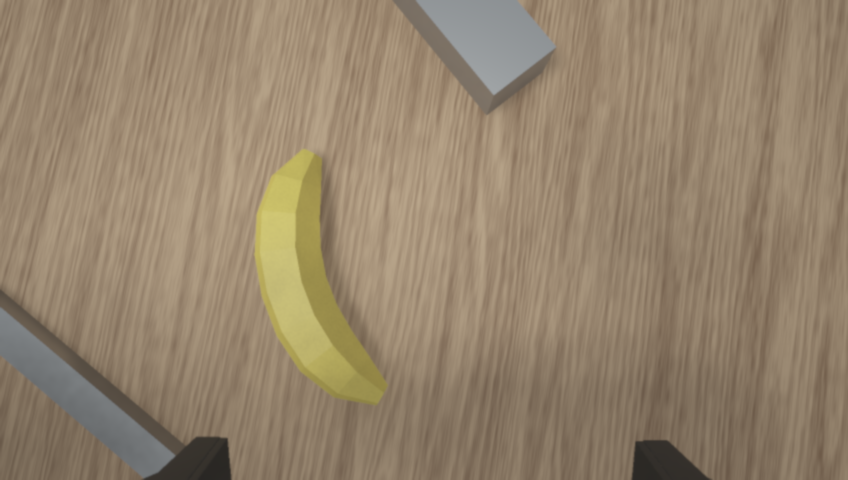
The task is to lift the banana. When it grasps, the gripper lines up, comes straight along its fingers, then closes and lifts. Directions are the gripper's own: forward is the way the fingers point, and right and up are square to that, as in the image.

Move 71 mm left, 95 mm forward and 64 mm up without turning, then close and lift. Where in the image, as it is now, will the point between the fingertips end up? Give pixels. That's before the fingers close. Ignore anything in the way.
(275, 203)

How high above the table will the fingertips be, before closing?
8 mm

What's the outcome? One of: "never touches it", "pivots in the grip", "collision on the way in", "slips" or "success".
success

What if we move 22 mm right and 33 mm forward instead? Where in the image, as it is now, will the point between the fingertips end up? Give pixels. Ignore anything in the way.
(494, 408)

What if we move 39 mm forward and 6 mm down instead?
(430, 414)
